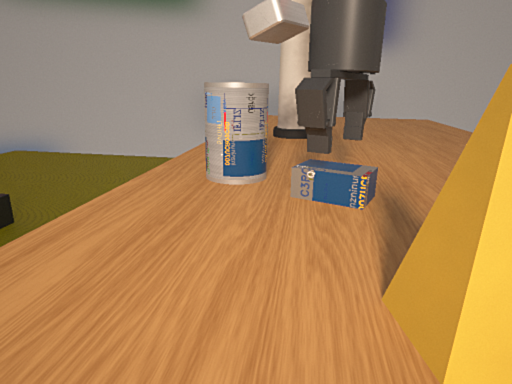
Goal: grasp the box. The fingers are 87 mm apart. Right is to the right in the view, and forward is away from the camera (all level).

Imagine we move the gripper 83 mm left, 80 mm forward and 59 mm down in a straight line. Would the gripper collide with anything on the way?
Yes.
